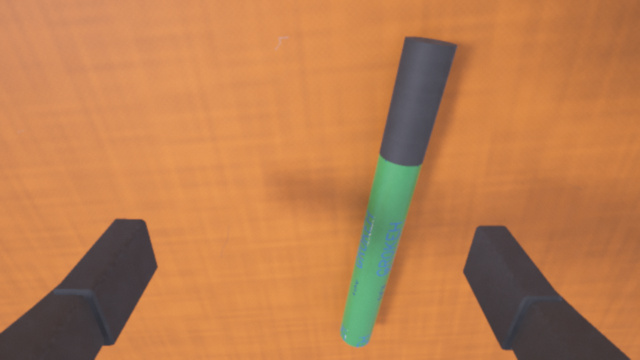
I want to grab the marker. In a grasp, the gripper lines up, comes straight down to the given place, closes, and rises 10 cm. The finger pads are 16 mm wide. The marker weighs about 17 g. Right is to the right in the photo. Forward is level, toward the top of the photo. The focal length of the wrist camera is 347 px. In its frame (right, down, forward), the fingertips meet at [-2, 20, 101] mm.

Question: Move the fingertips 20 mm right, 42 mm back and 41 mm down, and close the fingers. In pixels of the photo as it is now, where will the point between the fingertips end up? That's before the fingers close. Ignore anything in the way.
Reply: [357, 258]

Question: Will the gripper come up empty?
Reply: No.

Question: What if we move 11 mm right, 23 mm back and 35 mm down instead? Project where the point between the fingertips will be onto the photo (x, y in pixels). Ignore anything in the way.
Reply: [339, 233]

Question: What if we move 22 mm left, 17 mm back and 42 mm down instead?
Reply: [260, 212]
